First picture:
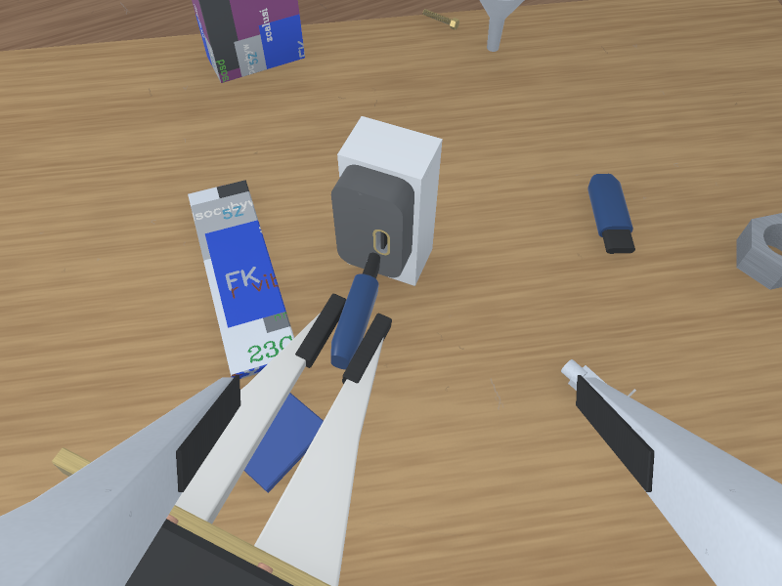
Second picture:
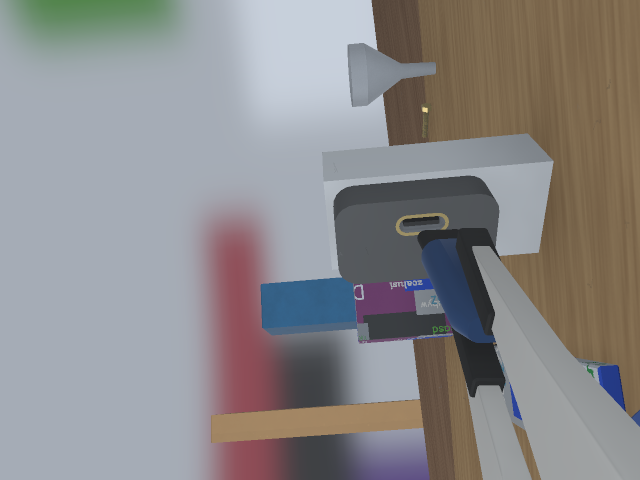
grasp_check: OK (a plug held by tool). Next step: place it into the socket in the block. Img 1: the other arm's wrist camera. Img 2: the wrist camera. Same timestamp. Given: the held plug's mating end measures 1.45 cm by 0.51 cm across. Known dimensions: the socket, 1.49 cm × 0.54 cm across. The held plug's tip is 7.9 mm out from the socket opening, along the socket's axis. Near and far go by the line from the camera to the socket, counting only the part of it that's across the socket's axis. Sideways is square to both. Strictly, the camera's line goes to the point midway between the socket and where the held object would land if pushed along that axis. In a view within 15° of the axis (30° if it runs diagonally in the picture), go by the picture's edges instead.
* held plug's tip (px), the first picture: (374, 261)
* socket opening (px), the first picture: (381, 242)
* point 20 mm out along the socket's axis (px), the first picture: (363, 278)
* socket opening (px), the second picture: (422, 224)
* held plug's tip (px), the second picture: (440, 236)
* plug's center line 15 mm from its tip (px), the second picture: (453, 259)
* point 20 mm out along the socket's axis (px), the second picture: (434, 259)
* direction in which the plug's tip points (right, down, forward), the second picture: [-0.04, -0.43, 0.90]
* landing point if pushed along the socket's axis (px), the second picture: (435, 223)
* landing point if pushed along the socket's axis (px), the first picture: (381, 248)

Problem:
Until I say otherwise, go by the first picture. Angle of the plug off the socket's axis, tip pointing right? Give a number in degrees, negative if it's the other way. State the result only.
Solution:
-7

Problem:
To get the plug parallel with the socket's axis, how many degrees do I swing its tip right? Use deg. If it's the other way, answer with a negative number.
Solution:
7

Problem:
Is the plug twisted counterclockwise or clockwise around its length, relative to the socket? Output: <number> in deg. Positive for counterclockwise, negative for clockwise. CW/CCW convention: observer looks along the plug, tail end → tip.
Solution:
-5

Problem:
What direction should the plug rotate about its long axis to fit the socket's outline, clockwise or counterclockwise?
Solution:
counterclockwise

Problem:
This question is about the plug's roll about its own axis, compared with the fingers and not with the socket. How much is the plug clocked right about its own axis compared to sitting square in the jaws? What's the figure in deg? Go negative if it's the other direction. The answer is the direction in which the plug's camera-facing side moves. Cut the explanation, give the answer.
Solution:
0

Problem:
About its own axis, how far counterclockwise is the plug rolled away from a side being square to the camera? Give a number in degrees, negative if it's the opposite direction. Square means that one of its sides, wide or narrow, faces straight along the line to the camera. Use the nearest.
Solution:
8

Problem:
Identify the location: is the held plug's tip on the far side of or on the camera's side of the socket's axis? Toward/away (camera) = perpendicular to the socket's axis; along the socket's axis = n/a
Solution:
far side

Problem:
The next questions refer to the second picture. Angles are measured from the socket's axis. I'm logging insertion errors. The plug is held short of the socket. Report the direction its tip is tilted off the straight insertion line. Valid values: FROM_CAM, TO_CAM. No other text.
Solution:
FROM_CAM

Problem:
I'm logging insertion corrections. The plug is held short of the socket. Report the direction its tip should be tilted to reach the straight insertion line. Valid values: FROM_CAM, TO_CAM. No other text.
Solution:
TO_CAM

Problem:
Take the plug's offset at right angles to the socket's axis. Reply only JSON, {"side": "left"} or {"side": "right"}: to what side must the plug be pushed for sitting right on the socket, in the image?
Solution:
{"side": "left"}
